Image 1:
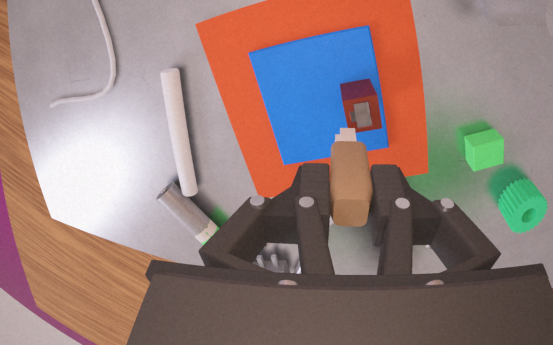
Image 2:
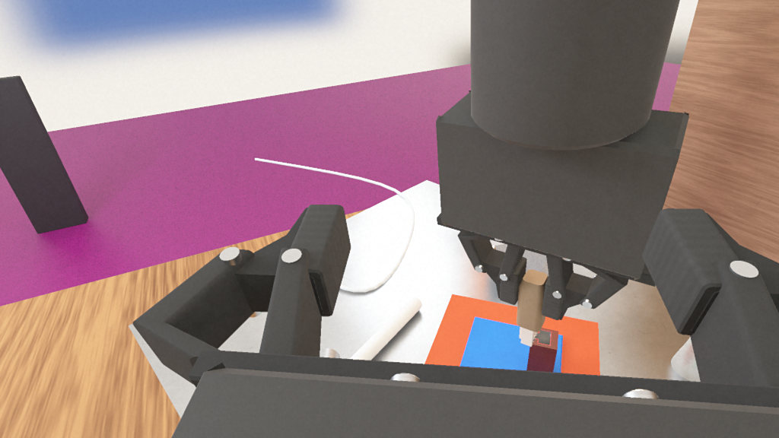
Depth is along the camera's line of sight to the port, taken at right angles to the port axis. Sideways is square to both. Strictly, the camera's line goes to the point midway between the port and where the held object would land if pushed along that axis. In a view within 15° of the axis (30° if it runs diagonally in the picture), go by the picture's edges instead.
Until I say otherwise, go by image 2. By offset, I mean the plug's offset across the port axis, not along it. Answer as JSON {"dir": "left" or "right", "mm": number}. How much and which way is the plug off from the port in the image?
{"dir": "left", "mm": 9}
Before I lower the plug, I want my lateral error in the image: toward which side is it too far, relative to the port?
The left.
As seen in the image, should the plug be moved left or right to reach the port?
Right
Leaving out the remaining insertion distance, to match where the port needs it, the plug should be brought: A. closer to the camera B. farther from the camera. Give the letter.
B
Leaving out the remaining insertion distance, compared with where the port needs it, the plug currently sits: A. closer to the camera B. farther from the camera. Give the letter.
A
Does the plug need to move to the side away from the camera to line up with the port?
Yes
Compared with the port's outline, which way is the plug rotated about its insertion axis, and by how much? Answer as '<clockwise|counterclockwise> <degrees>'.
clockwise 12
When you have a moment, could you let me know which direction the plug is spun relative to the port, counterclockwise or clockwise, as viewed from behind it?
Clockwise
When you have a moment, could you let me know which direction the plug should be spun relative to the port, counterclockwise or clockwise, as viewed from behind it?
Counterclockwise
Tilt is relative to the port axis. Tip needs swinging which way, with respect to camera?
Toward the camera.
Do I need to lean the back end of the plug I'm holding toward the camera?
No.
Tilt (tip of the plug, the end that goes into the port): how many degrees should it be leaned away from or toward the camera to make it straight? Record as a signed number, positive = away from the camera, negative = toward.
-2°
